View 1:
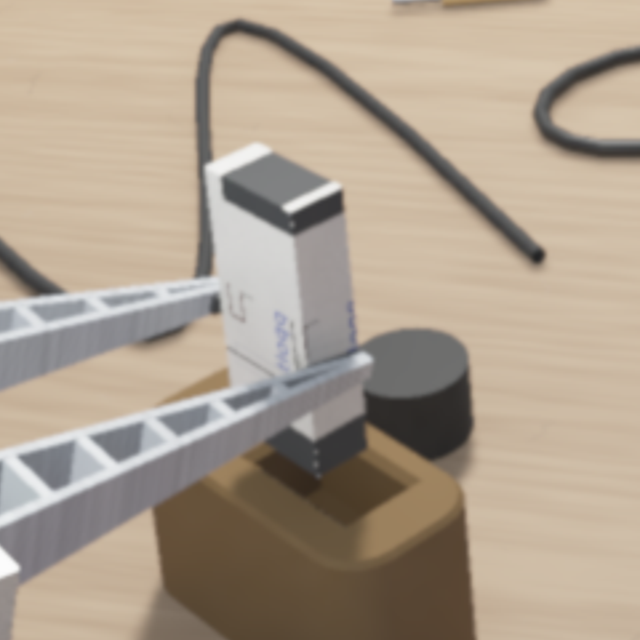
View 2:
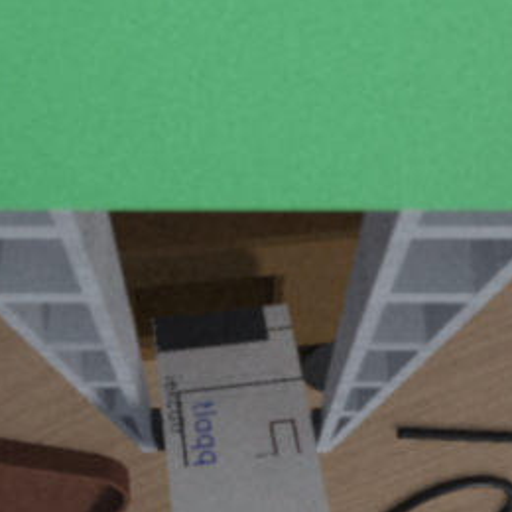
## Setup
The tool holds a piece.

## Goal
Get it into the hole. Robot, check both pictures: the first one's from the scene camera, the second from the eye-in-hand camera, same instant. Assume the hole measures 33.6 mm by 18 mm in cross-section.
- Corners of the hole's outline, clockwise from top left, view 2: (128,295), (275,280), (273,330), (137,344)
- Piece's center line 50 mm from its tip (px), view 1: (279,237)
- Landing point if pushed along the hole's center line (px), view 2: (216,299)
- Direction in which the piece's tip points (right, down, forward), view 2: [-0.13, -0.86, 0.49]
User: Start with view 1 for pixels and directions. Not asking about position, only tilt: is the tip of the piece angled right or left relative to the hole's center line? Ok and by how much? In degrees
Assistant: Left, 0.1°
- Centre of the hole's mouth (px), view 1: (329,468)
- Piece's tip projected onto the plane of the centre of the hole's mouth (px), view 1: (305,471)
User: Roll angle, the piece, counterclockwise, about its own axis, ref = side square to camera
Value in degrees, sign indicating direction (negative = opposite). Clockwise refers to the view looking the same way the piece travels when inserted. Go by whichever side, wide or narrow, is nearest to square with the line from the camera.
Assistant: 34.8
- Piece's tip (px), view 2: (220,331)
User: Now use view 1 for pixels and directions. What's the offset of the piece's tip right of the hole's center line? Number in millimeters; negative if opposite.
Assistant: -5.5
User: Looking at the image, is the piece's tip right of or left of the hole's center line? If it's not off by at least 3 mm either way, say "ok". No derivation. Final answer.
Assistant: Left
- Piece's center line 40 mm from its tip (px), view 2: (244,487)
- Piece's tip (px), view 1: (301,436)
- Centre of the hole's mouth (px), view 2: (204,313)
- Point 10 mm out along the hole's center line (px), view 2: (208,347)
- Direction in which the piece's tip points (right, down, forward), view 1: [0.06, 0.94, 0.33]
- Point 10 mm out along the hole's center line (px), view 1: (325,430)
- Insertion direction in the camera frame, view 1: [0.06, 0.93, 0.35]
